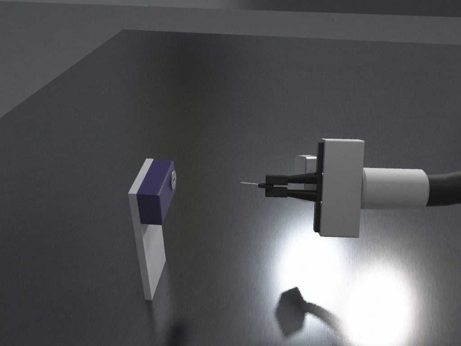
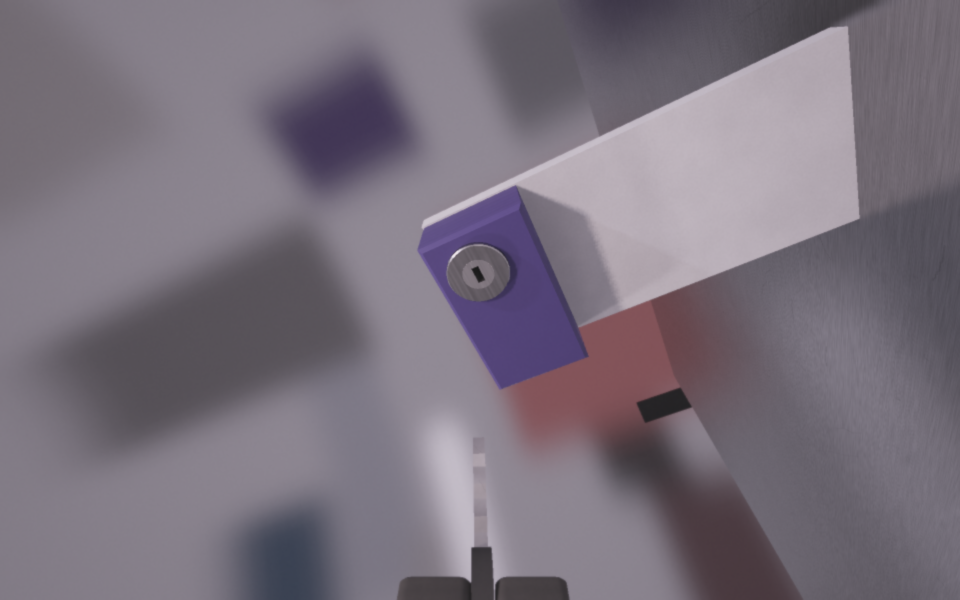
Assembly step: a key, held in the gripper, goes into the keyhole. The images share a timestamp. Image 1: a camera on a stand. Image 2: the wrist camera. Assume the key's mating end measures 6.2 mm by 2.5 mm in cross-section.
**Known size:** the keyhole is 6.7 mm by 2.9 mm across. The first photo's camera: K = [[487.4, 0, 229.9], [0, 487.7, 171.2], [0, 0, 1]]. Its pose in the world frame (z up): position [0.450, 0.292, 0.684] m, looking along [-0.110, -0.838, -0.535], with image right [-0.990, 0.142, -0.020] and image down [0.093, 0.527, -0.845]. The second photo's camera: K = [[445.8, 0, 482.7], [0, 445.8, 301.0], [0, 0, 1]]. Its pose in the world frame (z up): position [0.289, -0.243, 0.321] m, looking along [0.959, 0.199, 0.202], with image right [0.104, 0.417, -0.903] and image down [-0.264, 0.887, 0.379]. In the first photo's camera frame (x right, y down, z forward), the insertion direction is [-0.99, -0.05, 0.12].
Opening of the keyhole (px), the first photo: (174, 179)
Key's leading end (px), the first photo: (240, 183)
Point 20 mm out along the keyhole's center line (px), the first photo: (189, 180)
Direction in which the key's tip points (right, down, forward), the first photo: [-0.95, -0.09, 0.29]
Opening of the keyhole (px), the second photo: (478, 274)
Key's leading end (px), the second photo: (478, 439)
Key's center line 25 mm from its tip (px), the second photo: (481, 564)
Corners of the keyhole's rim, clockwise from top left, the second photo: (471, 268), (478, 265), (485, 280), (478, 283)
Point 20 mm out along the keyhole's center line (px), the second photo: (478, 300)
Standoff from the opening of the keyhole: 82.7 mm
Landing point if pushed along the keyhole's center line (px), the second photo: (478, 274)
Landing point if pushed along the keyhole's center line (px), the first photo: (174, 179)
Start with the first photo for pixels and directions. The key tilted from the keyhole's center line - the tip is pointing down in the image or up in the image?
Up
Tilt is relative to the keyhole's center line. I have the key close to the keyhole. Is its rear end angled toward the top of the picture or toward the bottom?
Bottom
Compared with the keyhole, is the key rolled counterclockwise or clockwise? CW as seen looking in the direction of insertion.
Clockwise
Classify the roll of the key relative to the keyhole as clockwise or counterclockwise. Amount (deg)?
Clockwise, 25°
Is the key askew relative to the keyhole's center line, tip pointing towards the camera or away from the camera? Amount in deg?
Away, 10°
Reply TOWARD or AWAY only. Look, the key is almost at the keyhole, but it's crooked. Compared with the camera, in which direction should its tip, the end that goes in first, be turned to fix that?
TOWARD
